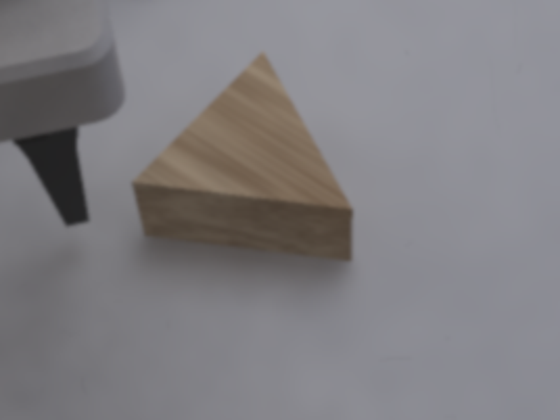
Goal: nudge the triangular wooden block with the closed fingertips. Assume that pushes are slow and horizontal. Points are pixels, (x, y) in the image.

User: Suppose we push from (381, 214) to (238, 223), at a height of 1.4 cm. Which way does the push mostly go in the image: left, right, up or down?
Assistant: left

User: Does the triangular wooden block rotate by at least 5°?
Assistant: Yes
